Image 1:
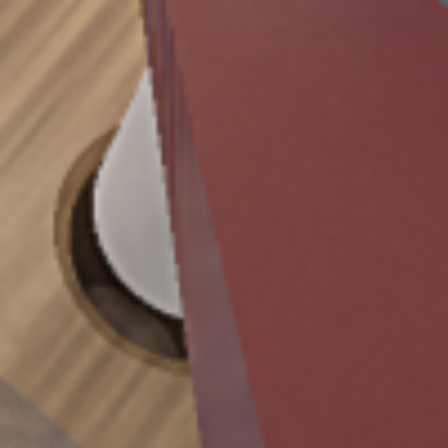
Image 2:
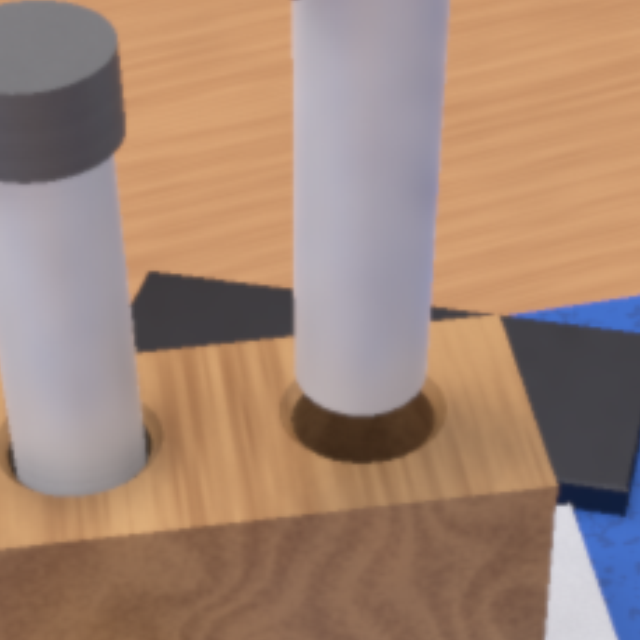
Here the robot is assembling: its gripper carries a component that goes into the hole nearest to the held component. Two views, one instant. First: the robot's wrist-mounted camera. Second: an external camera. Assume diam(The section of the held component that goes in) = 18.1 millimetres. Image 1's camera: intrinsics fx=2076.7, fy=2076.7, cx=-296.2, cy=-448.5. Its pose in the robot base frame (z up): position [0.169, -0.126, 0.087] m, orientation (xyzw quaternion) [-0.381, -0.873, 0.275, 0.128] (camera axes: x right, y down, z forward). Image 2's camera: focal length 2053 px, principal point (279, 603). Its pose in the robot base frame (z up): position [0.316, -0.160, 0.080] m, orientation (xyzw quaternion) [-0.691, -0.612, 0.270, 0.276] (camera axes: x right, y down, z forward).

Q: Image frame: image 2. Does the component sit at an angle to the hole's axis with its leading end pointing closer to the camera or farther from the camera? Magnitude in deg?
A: Farther, 6.1°

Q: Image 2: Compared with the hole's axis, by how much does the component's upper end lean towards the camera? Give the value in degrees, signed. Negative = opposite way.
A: 6.1

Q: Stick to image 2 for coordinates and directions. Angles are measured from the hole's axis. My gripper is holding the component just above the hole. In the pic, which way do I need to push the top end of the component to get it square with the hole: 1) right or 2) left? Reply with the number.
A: 2

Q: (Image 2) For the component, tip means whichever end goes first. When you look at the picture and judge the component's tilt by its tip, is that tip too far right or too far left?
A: The tip is too far left.

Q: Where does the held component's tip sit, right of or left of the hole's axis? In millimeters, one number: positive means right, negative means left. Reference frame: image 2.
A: 0

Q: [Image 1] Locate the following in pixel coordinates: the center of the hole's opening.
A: (182, 241)

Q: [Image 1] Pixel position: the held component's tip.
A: (196, 215)

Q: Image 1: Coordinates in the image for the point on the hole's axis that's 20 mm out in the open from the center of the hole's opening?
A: (231, 167)

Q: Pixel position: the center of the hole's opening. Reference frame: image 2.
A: (362, 408)

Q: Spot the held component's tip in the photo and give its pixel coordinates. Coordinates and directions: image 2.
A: (360, 372)

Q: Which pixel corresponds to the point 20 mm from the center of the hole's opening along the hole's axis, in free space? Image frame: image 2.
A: (361, 291)

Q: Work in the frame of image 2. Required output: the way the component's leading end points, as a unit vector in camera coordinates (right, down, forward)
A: [0.01, 0.63, 0.78]

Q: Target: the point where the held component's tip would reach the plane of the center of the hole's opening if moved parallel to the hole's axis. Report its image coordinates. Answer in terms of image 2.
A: (360, 407)

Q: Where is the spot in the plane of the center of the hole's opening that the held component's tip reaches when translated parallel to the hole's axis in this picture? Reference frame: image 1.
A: (182, 237)

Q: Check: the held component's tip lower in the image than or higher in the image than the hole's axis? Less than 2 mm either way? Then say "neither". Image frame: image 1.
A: neither

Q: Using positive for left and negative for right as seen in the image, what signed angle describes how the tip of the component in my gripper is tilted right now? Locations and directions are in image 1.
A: -3.7°
